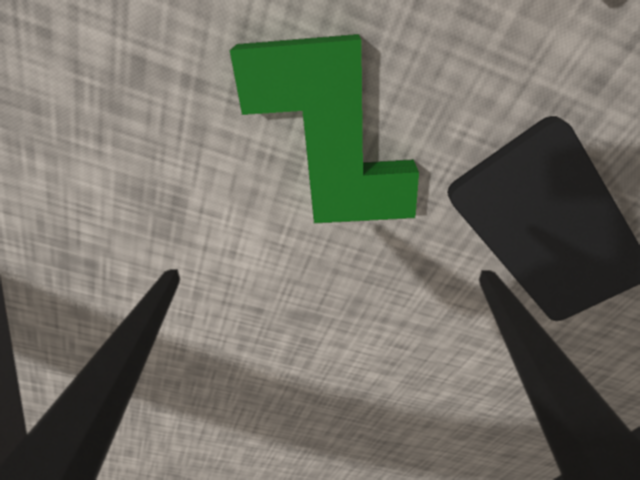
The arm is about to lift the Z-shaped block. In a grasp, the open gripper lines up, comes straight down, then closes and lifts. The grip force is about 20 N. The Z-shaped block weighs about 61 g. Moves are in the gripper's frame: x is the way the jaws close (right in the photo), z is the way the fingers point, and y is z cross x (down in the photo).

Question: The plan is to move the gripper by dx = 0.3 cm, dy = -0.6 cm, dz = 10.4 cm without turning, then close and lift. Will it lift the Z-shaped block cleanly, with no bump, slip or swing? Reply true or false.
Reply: true
